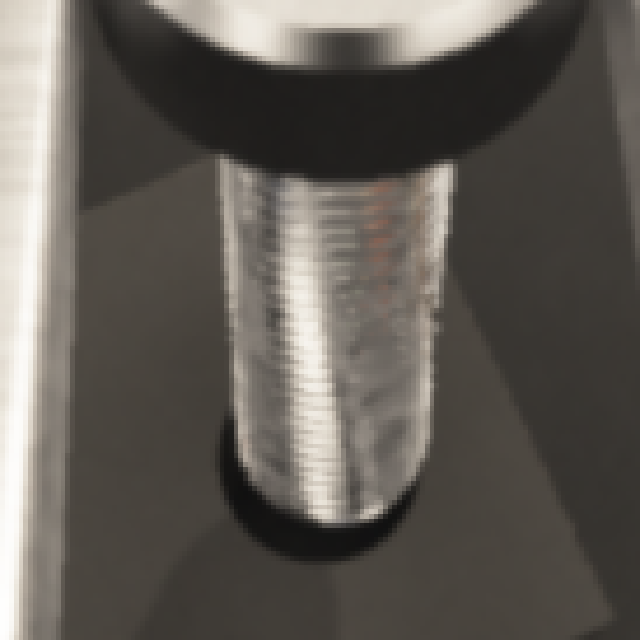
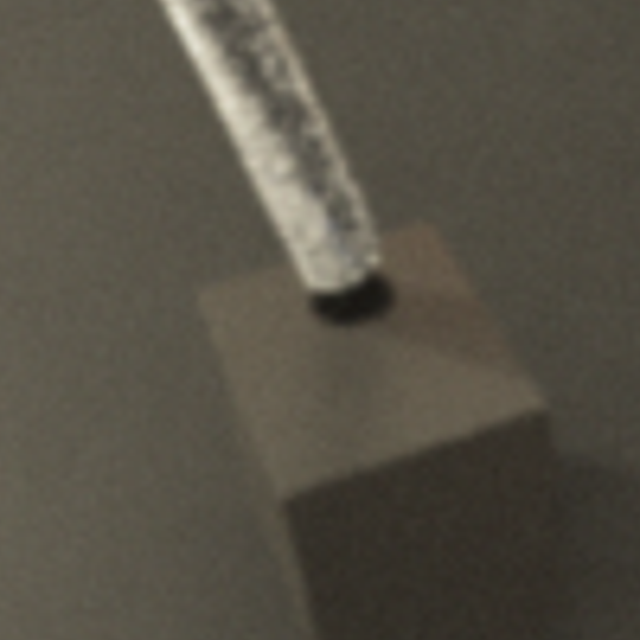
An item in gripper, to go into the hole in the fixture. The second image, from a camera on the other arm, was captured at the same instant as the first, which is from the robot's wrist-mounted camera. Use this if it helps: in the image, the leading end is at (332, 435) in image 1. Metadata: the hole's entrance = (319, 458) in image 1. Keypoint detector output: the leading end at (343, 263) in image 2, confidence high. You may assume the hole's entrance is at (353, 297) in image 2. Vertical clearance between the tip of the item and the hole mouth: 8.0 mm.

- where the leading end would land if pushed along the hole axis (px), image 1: (330, 448)

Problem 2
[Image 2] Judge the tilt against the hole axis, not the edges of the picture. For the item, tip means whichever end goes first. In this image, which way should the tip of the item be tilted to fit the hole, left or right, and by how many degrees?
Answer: Left, 12.2 degrees

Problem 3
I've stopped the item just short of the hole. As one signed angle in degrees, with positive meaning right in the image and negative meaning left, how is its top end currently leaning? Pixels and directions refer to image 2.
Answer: -12.2°
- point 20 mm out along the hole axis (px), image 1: (324, 425)

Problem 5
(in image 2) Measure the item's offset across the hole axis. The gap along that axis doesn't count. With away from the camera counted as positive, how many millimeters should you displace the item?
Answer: -1.1 mm

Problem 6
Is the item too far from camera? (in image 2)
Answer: Yes
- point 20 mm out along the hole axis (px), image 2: (337, 215)
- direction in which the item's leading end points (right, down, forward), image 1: [0.01, 0.55, 0.83]
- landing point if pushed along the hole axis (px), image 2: (349, 294)
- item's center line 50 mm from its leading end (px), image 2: (240, 48)

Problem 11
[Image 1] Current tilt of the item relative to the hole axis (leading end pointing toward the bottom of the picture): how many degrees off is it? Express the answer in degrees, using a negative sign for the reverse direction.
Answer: 12.3

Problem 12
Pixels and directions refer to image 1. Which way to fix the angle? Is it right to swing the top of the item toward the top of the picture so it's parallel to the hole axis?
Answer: no
